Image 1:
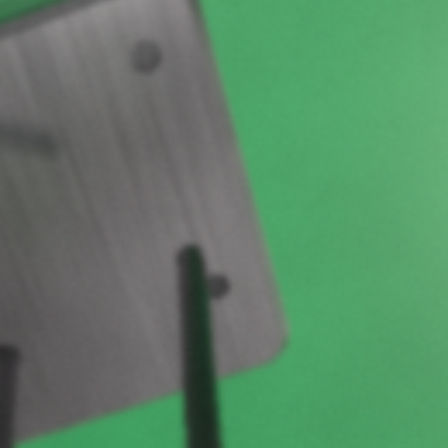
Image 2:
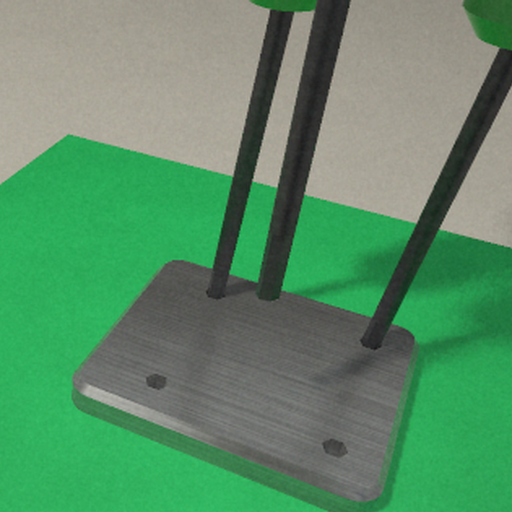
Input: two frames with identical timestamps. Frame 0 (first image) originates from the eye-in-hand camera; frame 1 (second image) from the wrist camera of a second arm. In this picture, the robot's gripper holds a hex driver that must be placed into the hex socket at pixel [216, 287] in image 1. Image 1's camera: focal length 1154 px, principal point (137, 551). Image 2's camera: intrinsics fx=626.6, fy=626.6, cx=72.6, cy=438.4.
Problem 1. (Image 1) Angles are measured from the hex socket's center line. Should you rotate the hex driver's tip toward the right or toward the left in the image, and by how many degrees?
Toward the left, 5°

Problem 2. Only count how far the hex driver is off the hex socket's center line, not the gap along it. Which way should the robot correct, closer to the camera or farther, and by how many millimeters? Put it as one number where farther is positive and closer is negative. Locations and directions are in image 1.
+13.8 mm

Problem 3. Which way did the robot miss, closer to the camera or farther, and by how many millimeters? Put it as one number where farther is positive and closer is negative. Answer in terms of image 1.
-13.8 mm

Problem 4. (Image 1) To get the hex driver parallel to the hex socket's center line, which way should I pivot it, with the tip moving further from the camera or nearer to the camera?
Further

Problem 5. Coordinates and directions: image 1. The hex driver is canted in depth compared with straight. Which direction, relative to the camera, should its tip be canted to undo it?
Away from the camera
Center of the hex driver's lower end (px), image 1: (190, 255)
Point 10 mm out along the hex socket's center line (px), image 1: (225, 315)
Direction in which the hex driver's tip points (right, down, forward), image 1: [0.00, -0.65, 0.76]
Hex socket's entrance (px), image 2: (156, 381)
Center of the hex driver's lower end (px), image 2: (267, 296)
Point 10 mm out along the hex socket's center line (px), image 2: (164, 337)
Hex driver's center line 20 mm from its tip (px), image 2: (299, 154)
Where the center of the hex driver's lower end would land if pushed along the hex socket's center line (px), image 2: (234, 402)
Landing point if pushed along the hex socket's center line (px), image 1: (174, 197)

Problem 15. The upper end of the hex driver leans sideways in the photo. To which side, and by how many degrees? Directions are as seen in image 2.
Left, 4°

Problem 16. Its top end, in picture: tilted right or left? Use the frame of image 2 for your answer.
left
